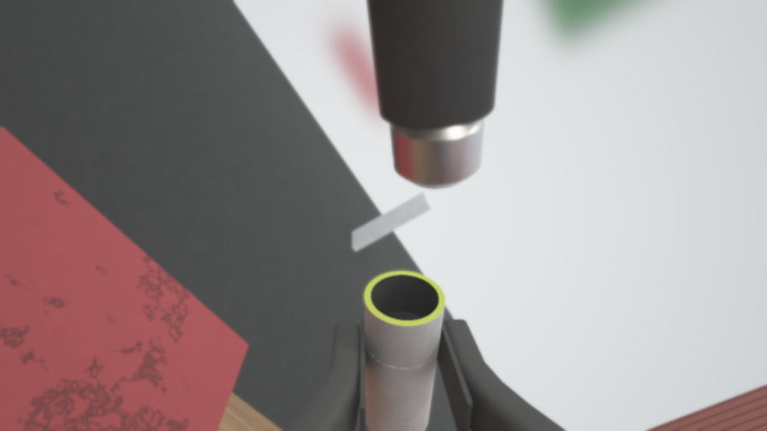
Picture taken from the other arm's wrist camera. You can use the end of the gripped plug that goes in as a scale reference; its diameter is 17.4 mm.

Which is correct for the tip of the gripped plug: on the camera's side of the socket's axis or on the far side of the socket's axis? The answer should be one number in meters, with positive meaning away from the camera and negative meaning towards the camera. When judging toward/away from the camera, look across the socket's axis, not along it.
-0.004

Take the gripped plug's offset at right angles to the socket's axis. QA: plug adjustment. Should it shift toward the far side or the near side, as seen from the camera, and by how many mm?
Far side, 4 mm

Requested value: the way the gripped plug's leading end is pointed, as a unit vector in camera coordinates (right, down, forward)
[0.11, 0.79, 0.60]

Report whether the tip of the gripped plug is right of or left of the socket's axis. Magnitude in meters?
right, 0.005 m

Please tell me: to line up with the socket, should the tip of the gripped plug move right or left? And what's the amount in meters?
left, 0.005 m

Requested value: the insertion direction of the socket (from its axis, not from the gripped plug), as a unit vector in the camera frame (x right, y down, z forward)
[-0.03, 0.88, 0.47]

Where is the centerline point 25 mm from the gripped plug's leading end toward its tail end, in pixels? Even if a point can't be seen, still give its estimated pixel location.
(434, 39)

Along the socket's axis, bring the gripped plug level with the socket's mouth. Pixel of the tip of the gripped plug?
(422, 307)

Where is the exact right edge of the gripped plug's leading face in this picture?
(467, 172)

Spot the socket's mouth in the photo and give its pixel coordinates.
(404, 295)

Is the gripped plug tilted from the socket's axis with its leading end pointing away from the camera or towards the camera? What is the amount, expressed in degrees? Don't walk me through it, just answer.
away, 10°

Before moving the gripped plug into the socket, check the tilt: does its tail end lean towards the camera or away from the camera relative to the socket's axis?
towards

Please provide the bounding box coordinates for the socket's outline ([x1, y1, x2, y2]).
[370, 274, 439, 320]

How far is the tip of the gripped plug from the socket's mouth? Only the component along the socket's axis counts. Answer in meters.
0.036 m

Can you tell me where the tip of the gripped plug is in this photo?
(436, 172)

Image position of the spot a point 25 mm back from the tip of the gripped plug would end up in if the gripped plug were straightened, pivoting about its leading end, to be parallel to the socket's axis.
(450, 36)

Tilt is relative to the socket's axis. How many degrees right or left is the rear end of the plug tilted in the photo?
6° left.

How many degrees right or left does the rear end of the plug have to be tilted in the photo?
6° right.
